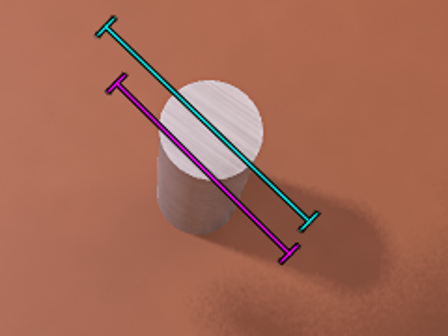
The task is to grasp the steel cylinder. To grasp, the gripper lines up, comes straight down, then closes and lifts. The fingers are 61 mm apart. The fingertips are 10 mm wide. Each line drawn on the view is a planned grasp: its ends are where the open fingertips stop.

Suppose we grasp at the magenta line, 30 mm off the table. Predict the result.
It's held firmly, and lifts cleanly.
